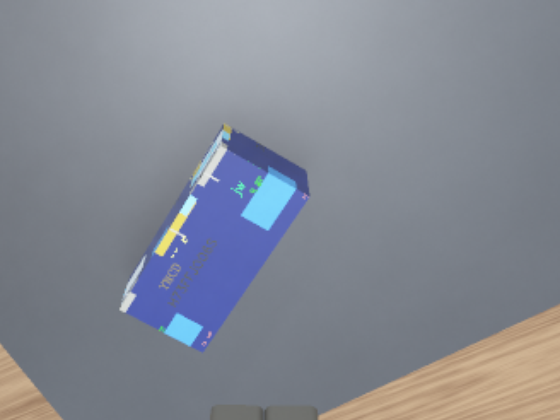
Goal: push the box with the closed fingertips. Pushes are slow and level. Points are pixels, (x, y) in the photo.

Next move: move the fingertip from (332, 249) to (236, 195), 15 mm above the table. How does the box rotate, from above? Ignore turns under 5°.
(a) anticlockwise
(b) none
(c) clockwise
a
